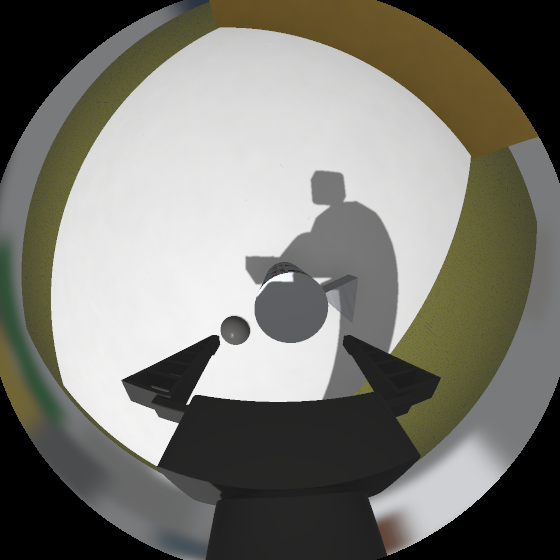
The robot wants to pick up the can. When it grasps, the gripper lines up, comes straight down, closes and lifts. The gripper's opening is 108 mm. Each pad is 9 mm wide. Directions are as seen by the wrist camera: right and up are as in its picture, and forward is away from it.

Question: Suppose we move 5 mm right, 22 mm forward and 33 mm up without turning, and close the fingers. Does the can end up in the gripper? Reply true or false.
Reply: true
